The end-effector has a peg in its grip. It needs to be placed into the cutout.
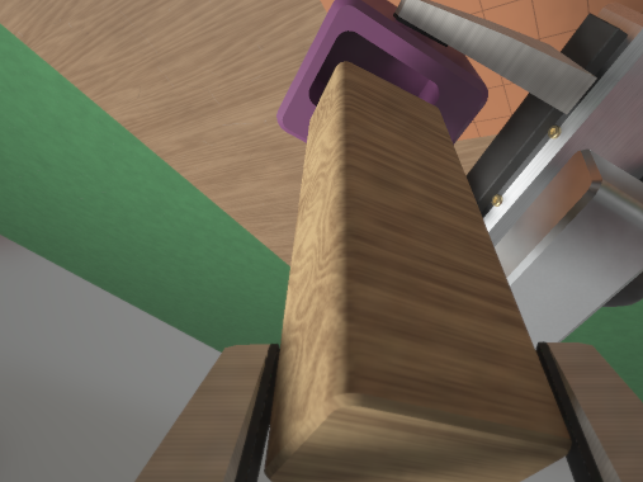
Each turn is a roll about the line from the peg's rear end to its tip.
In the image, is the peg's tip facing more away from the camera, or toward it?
Away
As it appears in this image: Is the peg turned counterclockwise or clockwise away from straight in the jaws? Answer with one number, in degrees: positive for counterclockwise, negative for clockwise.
-29
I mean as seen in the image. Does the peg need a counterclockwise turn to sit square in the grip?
Yes
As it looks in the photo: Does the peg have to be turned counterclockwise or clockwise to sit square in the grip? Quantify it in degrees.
29 deg counterclockwise
